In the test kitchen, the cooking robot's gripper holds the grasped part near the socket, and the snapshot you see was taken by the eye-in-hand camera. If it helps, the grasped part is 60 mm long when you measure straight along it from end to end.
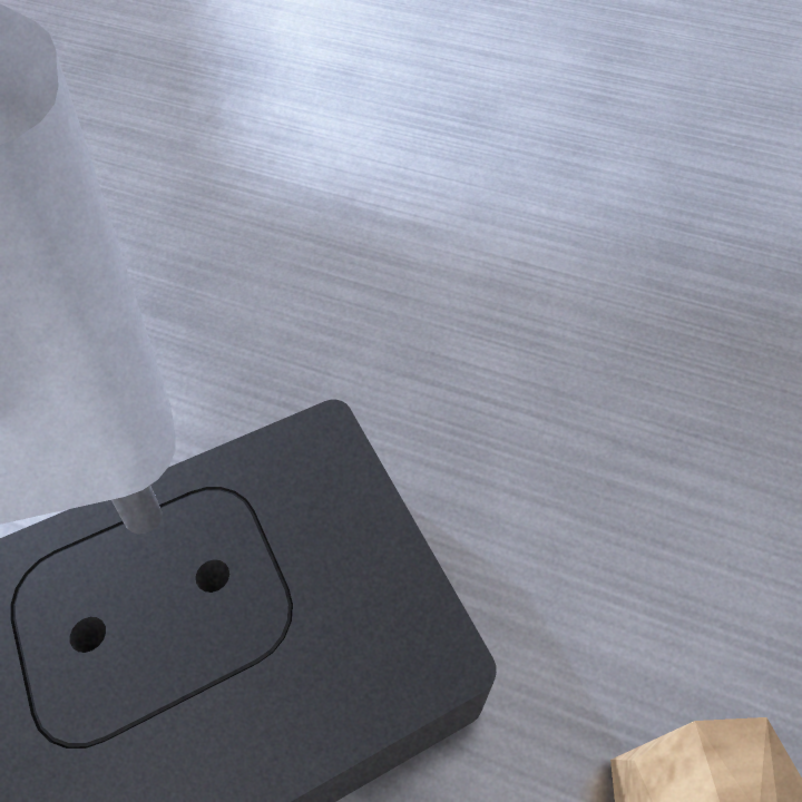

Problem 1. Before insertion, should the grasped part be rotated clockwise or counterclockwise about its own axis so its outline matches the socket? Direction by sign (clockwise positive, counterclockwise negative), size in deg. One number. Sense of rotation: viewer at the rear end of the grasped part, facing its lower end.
-10.3
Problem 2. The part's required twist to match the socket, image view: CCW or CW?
CCW
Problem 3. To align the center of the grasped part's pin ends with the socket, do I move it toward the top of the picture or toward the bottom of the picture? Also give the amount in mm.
1.2 mm up
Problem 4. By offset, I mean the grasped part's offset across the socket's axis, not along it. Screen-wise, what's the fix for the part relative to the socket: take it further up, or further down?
Take it further up on the screen.
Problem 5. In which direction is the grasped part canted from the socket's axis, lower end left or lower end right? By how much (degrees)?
5.0° left
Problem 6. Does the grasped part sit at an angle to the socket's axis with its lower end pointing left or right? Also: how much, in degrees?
5.0° left
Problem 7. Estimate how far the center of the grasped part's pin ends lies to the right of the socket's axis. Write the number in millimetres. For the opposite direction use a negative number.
-2.4
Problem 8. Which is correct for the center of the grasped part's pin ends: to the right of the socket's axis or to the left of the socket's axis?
Left
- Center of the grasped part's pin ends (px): (59, 538)
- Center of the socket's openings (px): (151, 604)
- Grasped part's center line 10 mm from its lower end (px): (30, 499)
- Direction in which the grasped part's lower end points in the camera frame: [-0.08, 0.57, 0.82]
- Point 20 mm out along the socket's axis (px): (105, 553)
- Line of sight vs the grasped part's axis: 30.3°
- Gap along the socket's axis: 27.6 mm
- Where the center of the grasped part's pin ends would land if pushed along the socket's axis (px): (133, 612)
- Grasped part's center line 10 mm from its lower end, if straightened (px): (22, 500)
